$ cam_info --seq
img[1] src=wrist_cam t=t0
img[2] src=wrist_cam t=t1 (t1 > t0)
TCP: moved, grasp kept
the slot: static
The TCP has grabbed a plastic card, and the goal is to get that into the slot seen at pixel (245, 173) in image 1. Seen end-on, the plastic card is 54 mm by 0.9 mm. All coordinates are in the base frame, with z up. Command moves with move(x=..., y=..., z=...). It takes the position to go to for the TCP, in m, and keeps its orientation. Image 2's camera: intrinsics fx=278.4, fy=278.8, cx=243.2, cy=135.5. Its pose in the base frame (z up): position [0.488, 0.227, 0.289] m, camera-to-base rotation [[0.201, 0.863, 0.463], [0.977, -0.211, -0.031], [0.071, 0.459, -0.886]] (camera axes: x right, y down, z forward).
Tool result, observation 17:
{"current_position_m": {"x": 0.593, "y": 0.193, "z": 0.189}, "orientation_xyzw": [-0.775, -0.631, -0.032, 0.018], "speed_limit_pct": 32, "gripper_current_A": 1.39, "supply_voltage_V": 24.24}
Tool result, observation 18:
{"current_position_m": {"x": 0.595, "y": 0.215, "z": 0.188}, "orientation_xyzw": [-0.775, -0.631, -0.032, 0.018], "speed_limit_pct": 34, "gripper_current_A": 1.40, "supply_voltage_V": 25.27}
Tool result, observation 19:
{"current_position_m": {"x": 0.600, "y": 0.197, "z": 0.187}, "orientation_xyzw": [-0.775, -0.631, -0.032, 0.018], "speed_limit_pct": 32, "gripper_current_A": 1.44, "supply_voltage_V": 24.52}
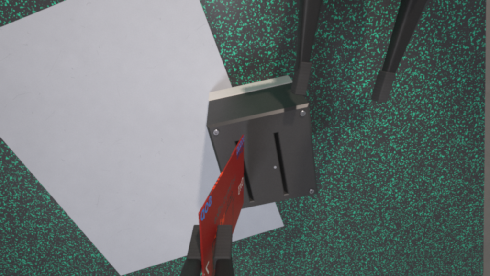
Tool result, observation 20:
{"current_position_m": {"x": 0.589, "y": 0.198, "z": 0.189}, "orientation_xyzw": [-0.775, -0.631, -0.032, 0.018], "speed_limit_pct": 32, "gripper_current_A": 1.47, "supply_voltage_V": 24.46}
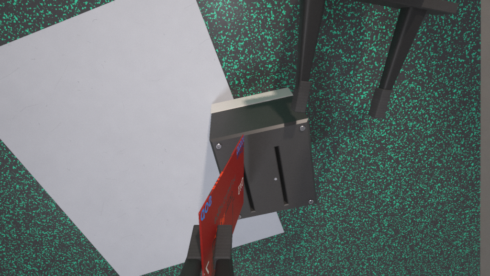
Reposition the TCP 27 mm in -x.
move(x=0.562, y=0.198, z=0.189)

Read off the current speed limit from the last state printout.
32%
